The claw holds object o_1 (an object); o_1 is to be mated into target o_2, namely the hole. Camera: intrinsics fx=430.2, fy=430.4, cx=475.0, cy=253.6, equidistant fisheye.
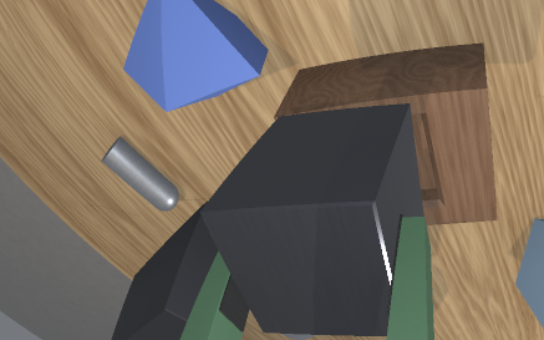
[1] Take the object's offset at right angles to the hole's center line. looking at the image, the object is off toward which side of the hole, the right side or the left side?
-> the left side

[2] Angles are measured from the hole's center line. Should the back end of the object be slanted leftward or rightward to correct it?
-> It should be slanted rightward.

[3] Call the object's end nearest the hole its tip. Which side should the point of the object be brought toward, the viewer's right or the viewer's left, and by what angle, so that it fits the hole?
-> The viewer's left, 6°

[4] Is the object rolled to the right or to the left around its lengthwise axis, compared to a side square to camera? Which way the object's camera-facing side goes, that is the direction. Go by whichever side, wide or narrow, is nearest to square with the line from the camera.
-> Left

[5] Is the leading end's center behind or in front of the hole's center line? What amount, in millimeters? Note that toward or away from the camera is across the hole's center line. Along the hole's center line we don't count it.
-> In front, 13.6 mm

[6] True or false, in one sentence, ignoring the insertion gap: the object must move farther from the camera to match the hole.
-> True, it must move farther from the camera.

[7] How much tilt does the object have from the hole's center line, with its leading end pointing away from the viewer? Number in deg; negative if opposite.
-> 12

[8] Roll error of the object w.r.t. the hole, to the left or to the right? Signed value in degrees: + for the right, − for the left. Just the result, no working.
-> 3

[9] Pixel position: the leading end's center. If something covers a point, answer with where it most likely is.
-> [354, 167]

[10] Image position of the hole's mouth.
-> [374, 170]

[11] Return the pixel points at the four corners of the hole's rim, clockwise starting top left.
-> [303, 134], [420, 118], [439, 203], [339, 212]

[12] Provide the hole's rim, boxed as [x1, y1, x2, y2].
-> [303, 118, 439, 212]

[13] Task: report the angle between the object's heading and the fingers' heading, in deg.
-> 13°

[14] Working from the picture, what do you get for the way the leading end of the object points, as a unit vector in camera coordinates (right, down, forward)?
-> [0.01, -0.66, 0.75]

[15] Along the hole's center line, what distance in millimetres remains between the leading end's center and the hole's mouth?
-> 14.6 mm

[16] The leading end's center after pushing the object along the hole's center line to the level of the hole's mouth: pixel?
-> [362, 136]

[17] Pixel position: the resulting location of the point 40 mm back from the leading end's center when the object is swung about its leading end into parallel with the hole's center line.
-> [328, 285]
